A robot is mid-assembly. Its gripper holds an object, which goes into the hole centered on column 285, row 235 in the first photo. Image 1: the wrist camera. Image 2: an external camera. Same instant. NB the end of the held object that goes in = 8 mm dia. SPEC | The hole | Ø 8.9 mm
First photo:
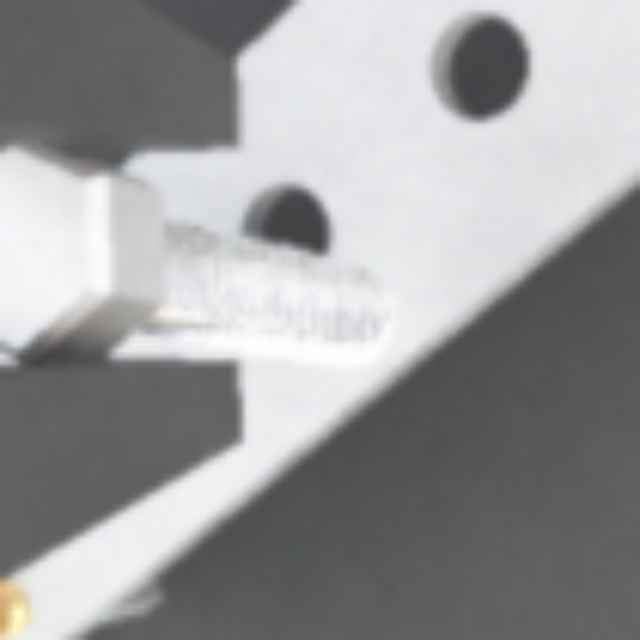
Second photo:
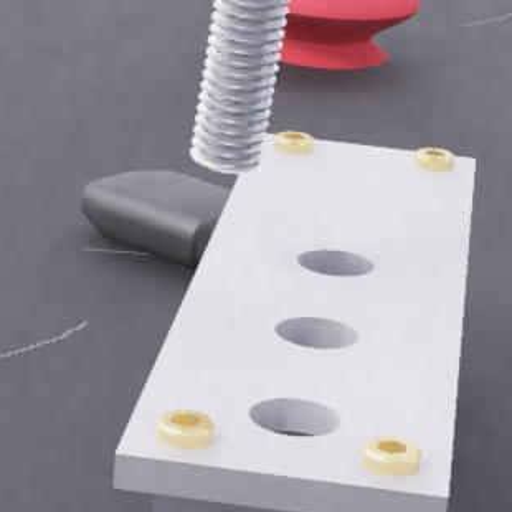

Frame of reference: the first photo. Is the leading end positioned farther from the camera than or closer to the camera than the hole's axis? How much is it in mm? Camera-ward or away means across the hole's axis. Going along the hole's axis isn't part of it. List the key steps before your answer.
The first photo: leading end at (350, 316), hole at (285, 235)
The second photo: leading end at (225, 160), hole at (335, 263)
Let g be the gap along the axis, d the offset away from the first photo's camera, and s the offset downward in the first photo
s ≈ 6.5 mm
In the first photo it looks -5.2 mm out along the axis: 0.5 g + 0.87 d - 0.03 s = -5.2
In the second photo it looks 9.8 mm out along the axis: 0.94 g + 0.25 d + 0.21 s = 9.8
Solving: g = 12.4 mm, d = -12.9 mm
Answer: closer, 12.9 mm
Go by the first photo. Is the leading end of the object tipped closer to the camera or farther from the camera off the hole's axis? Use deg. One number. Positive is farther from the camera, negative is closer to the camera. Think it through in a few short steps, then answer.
If it were straight, the object would be seen about 28° from end-on
It's seen about 28° from end-on
Its back end leans 28 - 28 = 0°
Answer: 0
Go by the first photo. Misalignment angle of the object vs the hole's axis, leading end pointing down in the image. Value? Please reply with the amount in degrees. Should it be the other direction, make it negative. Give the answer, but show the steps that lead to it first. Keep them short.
Leading end at (350, 316)
30 mm back along its center line: (136, 272)
If it were straight, that would be at (133, 323)
The difference has a component of 51.4 px up in the image
At about 15.31 px/mm, that's 51.4 / 15.31 = 3.4 mm
Its back end leans asin(3.4 / 30) = 7° that way, so its leading end points down in the image
Answer: 7
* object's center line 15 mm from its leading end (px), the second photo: (247, 28)
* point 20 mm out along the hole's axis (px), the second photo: (354, 91)
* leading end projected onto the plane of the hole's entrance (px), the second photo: (216, 267)
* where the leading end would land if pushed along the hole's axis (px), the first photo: (422, 314)
